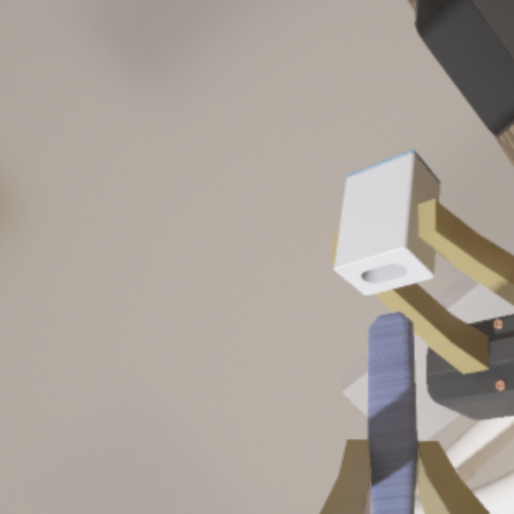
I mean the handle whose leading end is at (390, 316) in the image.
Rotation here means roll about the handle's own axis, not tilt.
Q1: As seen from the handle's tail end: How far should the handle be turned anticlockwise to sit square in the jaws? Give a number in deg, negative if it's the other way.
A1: -21
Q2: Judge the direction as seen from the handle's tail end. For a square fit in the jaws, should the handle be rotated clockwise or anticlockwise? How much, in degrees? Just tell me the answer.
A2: 21° clockwise
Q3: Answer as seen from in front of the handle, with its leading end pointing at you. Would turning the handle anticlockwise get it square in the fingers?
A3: Yes
